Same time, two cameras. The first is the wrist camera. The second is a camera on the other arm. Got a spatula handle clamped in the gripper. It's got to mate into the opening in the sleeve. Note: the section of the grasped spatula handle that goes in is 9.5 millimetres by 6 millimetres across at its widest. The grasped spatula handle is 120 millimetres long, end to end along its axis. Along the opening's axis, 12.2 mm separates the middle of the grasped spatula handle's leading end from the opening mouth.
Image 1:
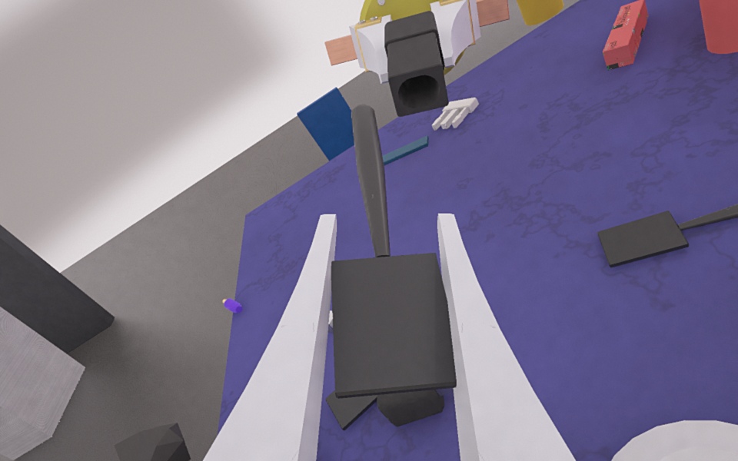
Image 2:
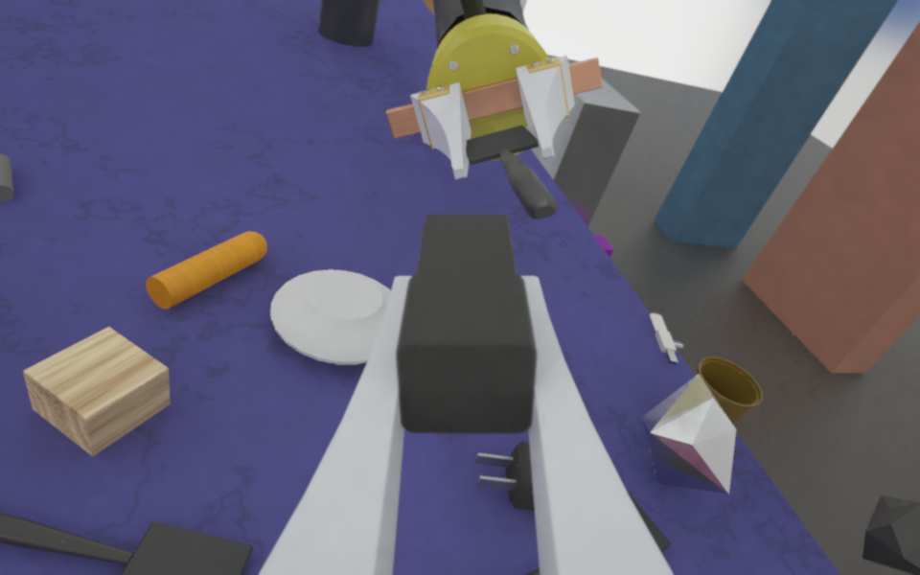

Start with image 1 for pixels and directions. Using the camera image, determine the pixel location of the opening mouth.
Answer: (418, 92)
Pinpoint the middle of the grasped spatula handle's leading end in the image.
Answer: (362, 108)
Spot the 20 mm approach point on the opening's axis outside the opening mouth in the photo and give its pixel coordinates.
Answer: (421, 115)
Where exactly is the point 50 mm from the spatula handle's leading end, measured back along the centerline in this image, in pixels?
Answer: (373, 188)
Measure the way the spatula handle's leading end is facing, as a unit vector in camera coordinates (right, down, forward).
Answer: [-0.08, -0.72, 0.69]
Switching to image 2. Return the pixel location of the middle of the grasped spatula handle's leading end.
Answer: (544, 212)
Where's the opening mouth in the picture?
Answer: (466, 245)
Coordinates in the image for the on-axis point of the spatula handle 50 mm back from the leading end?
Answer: (516, 170)
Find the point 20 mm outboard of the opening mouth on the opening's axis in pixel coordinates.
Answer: (466, 217)
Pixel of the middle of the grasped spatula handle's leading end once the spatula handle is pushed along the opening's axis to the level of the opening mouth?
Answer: (549, 229)
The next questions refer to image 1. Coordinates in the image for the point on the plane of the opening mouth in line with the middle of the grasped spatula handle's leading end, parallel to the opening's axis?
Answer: (363, 94)
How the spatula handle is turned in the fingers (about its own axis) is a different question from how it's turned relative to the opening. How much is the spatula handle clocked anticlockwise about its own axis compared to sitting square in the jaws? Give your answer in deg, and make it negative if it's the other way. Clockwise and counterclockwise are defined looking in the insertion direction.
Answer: 0
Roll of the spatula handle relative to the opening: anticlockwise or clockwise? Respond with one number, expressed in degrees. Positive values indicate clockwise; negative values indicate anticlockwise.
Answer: 14
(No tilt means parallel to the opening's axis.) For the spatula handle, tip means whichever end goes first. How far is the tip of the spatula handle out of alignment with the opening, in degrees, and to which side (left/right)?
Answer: 6 degrees, left
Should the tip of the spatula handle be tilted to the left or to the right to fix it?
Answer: The tip should be tilted to the right.
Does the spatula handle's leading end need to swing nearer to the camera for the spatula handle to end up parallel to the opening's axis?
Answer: No
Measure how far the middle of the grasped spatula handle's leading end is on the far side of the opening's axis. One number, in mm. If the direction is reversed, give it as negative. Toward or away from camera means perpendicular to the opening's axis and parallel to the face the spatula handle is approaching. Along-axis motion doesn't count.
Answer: 0.2
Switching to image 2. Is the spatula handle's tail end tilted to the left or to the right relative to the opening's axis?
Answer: Left
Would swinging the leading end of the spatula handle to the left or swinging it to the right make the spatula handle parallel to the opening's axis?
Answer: Left
